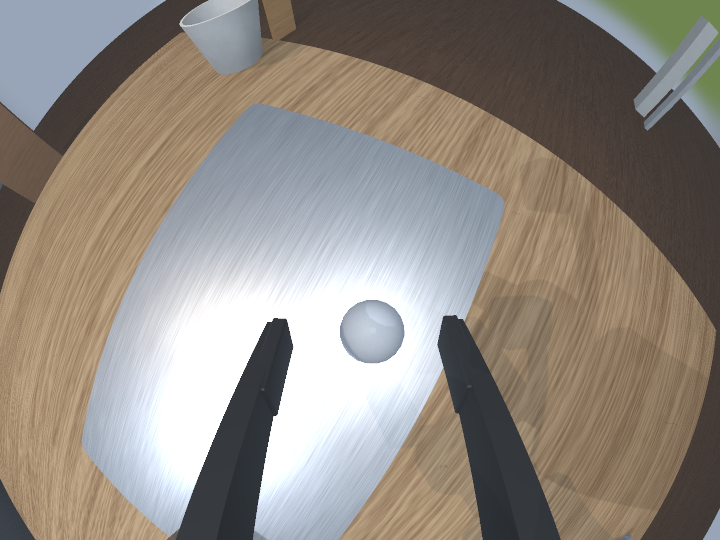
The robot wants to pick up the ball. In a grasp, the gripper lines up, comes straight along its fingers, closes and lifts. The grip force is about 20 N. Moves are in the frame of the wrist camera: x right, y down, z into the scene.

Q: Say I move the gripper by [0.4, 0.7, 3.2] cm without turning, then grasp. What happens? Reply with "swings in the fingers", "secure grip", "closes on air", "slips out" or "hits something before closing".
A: secure grip
